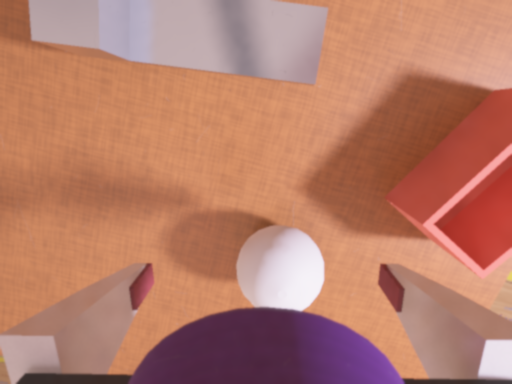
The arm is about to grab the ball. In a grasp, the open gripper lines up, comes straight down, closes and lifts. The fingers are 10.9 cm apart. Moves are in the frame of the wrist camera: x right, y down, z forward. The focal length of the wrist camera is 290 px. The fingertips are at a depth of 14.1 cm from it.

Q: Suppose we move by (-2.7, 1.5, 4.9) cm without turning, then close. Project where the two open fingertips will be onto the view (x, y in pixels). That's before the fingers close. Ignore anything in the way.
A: (139, 275) and (305, 275)

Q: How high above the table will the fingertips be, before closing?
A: 3.9 cm

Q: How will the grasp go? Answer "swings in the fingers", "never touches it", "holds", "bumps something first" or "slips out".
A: bumps something first

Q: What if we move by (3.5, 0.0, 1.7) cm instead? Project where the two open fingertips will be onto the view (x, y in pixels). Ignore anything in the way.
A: (227, 264) and (429, 264)

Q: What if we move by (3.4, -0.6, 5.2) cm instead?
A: (231, 242) and (396, 242)

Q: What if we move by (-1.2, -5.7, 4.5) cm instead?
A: (159, 165) and (329, 163)
